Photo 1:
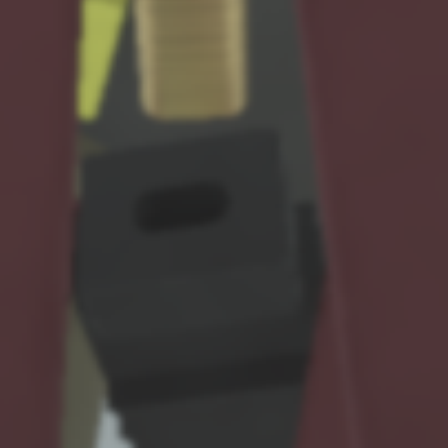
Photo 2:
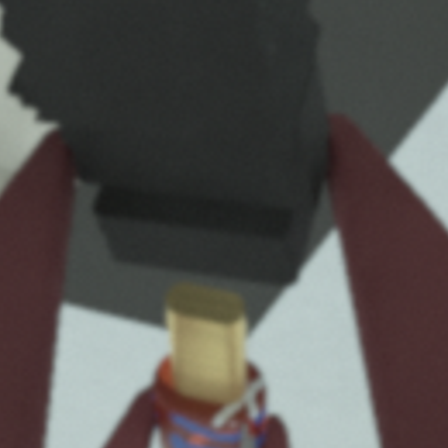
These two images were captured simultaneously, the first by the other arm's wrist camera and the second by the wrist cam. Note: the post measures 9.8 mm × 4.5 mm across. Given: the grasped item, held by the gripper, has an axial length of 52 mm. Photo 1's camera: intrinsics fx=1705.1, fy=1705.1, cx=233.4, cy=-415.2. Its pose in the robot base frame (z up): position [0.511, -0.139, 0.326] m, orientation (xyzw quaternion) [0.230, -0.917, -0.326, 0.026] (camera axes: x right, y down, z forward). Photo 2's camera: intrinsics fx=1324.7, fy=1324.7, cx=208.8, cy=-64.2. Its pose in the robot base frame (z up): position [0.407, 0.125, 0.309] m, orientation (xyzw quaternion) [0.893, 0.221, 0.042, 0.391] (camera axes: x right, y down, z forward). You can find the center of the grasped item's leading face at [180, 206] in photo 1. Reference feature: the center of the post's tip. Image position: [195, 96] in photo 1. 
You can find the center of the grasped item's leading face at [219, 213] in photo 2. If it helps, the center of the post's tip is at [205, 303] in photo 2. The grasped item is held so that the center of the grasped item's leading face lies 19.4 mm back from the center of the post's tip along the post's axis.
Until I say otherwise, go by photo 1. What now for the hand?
Tilt the grasped item's tail end 9 deg left, pivoting on its leading end. Move the grasped item 2.0 mm right and 0.7 mm towards the camera. Then slide it straight on.
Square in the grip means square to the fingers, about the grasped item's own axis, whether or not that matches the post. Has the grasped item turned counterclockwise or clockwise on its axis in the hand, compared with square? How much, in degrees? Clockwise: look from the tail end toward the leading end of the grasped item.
Clockwise, 17 deg
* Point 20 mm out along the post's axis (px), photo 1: [200, 215]
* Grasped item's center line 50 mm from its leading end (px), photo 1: [257, 437]
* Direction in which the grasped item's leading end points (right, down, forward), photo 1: [-0.16, -0.77, -0.61]
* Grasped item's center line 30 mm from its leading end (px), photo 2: [167, 33]
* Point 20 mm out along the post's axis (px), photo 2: [200, 212]
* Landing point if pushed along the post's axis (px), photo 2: [222, 302]
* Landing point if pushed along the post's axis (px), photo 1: [173, 91]
